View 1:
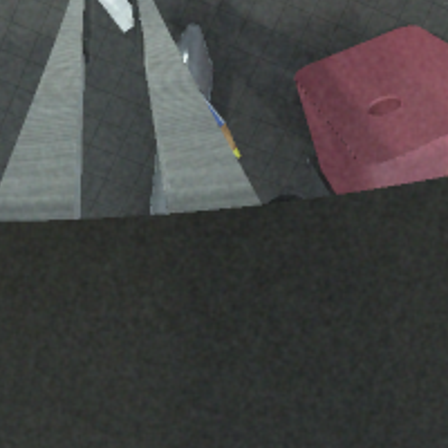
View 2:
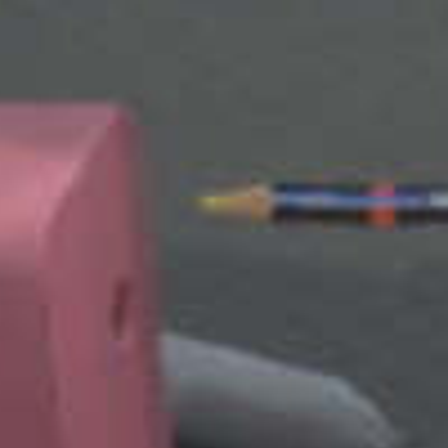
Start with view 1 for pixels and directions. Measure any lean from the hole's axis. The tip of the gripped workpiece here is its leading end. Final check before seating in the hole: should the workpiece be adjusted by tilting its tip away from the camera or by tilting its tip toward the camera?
It should be adjusted by tilting its tip 6° away from the camera.

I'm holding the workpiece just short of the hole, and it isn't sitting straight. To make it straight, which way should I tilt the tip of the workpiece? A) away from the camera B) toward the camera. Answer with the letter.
A

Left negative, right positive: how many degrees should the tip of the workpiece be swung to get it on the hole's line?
-20°

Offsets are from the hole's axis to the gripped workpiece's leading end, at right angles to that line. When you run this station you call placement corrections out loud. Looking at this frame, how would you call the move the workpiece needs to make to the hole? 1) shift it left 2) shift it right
2

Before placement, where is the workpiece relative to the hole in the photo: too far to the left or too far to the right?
It's too far to the left.
